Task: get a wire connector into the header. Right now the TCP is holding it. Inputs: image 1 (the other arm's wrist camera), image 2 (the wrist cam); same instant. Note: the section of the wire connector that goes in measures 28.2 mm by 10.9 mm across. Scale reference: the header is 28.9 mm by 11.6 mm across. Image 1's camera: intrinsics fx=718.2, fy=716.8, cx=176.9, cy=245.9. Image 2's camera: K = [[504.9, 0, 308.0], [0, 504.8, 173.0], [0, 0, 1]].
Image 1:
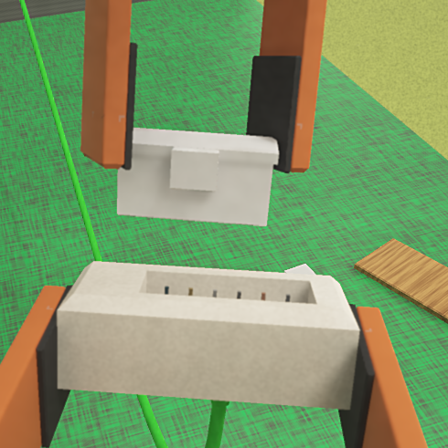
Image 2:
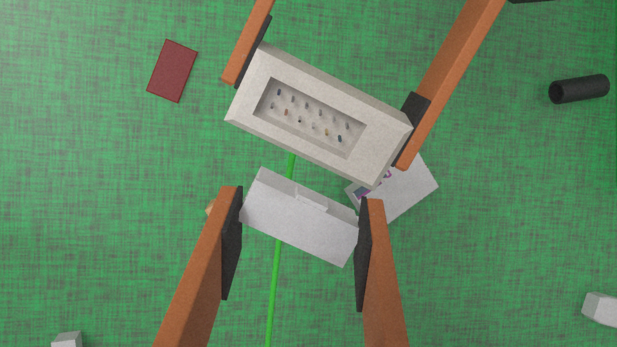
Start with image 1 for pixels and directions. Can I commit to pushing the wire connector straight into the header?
Not yet. Swing the wire connector's rear end 7° to the far side, pivoting on its leading end. Shift the wire connector 7.0 mm right and 20.8 mm to the near side. Then guide it straight in.
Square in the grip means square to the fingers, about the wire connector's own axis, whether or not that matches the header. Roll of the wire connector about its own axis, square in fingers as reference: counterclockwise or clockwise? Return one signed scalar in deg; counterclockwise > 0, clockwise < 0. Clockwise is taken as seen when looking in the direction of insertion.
-23
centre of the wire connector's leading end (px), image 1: [193, 211]
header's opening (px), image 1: [227, 286]
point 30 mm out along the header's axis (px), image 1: [239, 107]
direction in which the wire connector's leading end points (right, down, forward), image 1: [-0.05, 0.92, 0.40]
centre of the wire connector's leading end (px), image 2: [299, 204]
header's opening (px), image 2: [310, 119]
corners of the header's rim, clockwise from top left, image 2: [270, 76], [367, 124], [346, 160], [252, 114]
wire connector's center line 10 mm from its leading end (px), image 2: [300, 218]
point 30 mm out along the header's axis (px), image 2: [309, 162]
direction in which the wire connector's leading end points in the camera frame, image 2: [-0.04, -0.29, 0.96]
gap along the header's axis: 7.8 mm
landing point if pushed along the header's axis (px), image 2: [299, 192]
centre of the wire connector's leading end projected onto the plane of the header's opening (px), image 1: [191, 249]
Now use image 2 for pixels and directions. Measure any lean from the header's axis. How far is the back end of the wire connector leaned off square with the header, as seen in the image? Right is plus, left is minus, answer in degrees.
2°
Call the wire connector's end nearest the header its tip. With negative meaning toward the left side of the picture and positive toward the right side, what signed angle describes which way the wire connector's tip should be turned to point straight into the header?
+2°
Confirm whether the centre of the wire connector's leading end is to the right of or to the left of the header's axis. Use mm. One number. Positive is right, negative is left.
-2.3
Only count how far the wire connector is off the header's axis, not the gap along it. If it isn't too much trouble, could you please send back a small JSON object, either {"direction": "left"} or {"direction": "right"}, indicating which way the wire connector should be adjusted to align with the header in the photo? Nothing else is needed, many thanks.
{"direction": "right"}
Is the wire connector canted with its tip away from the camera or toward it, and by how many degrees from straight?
Tip away from the camera, 7°
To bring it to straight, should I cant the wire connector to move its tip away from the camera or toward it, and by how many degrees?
Tip toward the camera, 7°
